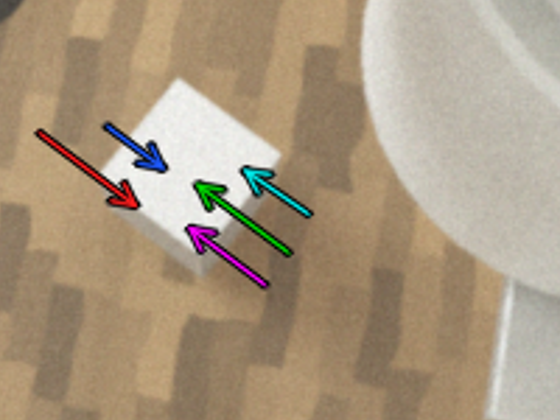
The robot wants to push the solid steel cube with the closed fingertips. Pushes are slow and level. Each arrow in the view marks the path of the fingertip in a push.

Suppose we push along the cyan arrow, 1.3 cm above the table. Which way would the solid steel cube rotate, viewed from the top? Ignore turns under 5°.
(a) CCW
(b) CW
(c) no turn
a
